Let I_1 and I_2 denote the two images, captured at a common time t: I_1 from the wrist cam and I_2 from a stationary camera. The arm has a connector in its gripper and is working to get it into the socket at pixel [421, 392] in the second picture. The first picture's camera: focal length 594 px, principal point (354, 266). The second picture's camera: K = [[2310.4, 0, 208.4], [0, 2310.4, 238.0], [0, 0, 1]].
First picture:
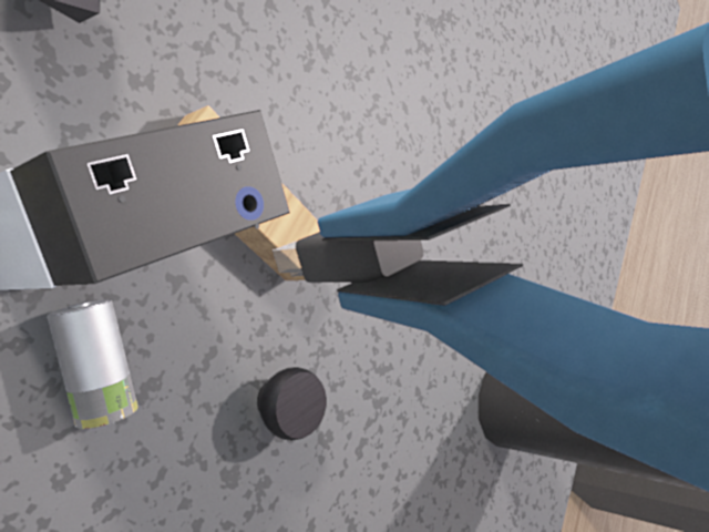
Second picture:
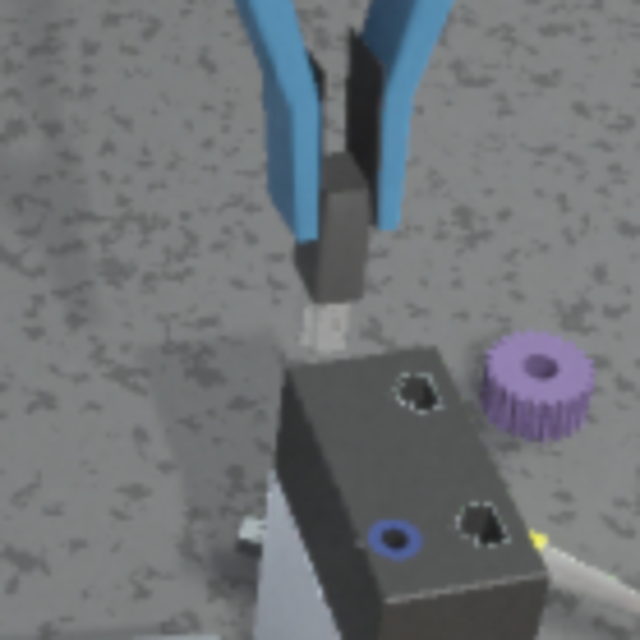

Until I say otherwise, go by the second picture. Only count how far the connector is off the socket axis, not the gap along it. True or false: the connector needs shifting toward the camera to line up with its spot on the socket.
False

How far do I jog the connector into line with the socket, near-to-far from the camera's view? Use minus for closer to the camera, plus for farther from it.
+34.1 mm

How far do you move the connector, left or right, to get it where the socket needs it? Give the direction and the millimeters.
24.3 mm right

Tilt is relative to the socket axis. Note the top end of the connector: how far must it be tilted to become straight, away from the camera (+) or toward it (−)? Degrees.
-4°

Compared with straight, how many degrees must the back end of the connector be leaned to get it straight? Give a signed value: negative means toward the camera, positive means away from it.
-4°

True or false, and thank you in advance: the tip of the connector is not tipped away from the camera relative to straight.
True
